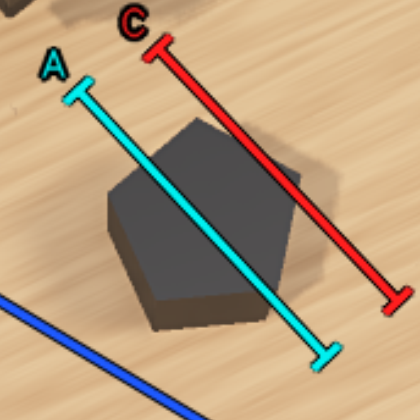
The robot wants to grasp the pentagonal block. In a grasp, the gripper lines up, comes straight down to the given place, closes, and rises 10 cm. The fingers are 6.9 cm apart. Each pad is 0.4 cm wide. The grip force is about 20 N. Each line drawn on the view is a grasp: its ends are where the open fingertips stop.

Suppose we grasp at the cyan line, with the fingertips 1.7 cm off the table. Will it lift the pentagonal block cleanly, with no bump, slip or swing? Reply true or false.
true
